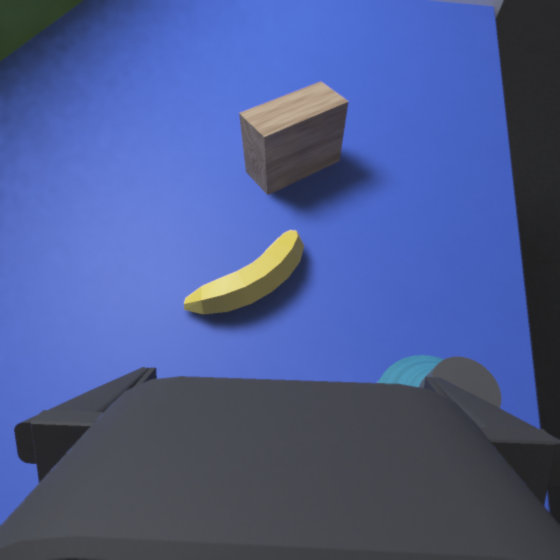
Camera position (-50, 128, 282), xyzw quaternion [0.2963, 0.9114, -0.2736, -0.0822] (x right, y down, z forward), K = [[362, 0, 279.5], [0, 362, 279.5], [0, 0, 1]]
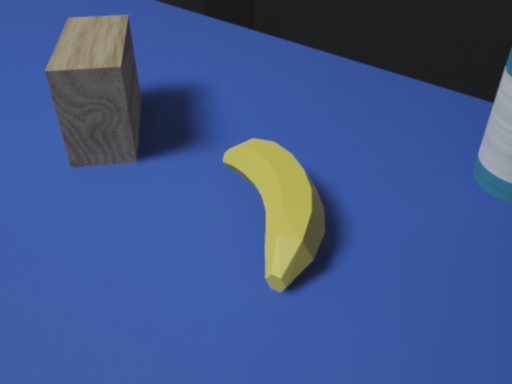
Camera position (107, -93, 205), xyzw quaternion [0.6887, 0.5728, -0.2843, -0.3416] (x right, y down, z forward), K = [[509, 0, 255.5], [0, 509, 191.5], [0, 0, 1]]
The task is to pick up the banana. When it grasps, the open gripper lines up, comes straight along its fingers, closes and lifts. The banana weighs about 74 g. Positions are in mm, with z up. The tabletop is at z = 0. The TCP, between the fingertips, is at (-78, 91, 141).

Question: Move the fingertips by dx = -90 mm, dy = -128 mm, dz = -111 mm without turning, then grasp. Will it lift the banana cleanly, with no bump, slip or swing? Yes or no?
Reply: No
